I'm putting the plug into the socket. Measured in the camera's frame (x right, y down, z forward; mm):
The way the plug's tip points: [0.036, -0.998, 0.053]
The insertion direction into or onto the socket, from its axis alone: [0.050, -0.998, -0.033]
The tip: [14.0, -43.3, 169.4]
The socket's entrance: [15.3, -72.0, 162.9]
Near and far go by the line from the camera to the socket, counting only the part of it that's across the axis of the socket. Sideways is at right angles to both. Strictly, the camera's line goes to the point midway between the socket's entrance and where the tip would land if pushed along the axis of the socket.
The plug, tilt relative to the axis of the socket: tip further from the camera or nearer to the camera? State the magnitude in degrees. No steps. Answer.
further, 5°
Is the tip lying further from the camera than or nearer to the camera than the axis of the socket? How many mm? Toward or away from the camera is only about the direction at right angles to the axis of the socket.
further, 6 mm
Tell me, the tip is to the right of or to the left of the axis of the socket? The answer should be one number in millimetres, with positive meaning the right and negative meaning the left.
0
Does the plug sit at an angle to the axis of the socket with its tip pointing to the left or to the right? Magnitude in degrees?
left, 1°
